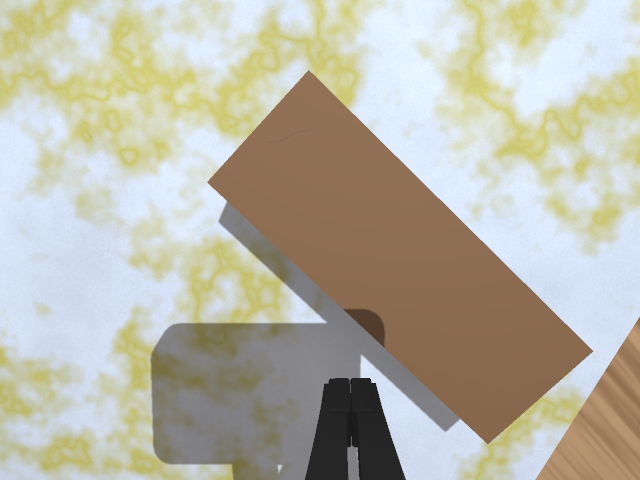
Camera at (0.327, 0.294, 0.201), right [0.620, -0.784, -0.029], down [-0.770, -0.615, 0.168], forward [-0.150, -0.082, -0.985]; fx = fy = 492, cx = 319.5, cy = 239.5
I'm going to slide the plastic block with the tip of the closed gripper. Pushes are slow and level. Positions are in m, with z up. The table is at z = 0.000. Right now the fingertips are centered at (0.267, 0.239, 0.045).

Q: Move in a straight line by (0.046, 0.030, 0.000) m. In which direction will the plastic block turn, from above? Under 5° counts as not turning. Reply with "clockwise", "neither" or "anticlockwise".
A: clockwise

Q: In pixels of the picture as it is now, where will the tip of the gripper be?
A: (367, 235)

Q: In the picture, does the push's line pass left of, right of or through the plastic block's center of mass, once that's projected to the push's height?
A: Left of it
